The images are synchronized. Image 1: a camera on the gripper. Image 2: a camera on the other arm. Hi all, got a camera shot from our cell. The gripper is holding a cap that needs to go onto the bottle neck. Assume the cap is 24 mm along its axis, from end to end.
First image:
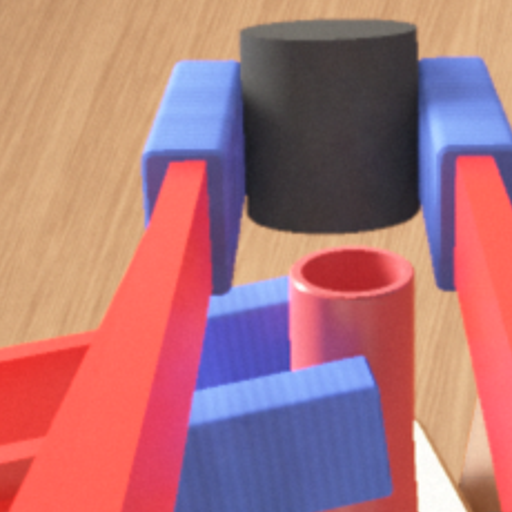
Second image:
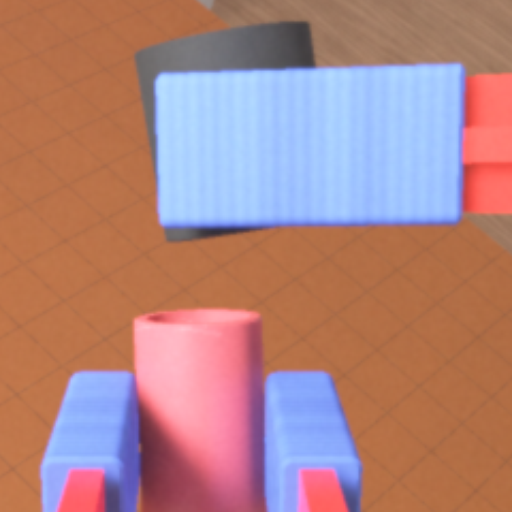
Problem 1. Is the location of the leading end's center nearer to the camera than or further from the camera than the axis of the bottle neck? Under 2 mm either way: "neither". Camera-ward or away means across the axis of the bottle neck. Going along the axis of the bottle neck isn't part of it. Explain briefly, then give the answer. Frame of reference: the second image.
The second image: leading end at x=251, y=227, bottle neck at x=198, y=316
The first image: leading end at x=333, y=212, bottle neck at x=352, y=270
Let g be the gap along the axis, d the offset away from the second image's camera, and s the offset to the right in the second image
s ≈ 7.3 mm
In the second image it looks 11.2 mm out along the axis: 0.99 g + 0.12 d = 11.2
In the first image it looks -2.3 mm across the axis (right is positive): 0.98 d + 0.17 s = -2.3
Solving: g = 11.8 mm, d = -3.6 mm
Answer: Nearer

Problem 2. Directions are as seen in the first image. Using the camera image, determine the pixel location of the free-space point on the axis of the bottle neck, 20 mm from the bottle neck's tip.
x=350, y=130

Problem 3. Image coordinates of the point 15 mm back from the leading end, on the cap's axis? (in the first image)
x=330, y=96

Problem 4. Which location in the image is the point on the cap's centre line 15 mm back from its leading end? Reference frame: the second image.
x=232, y=108

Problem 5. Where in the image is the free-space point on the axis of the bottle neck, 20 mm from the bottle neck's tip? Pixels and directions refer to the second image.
x=193, y=163

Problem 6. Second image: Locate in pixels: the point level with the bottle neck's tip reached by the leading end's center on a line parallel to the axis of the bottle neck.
x=253, y=318

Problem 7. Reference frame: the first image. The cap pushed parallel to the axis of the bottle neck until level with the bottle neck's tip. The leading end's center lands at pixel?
x=334, y=295
